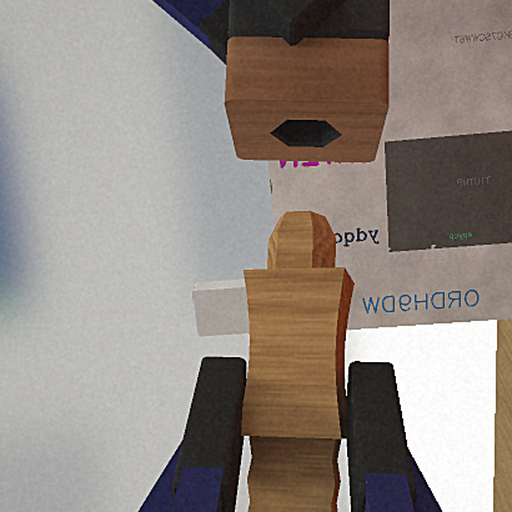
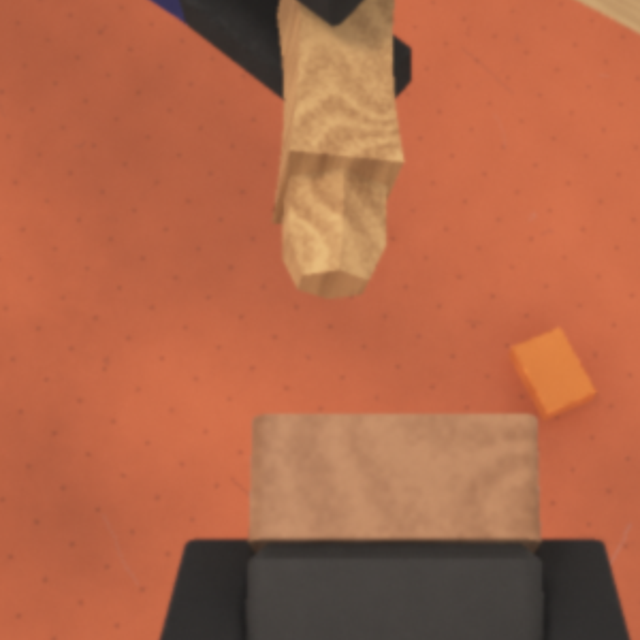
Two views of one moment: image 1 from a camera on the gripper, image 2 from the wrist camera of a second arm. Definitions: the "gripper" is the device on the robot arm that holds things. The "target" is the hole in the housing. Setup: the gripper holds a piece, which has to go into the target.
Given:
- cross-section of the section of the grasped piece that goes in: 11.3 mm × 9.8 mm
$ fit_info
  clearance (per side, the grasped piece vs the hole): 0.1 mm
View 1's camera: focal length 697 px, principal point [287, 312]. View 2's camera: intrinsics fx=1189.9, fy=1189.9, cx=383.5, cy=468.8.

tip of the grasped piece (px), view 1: [302, 217]
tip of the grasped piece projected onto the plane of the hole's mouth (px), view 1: [305, 118]
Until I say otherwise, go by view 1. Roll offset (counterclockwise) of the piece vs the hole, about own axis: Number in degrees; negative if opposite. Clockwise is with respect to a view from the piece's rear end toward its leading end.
+12
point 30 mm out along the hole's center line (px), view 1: [300, 299]
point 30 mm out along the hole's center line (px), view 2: [394, 172]
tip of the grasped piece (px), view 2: [333, 284]
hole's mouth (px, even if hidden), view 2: [394, 452]
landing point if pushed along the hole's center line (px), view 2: [331, 452]
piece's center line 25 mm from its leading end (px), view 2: [336, 64]
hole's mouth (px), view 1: [305, 133]
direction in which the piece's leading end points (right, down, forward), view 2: [0.00, 0.97, -0.24]
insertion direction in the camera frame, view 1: [0.03, -0.98, 0.17]
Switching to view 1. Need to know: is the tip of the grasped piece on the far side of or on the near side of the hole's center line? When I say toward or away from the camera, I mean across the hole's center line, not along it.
near side
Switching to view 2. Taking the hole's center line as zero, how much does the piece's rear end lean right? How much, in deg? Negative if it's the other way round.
0
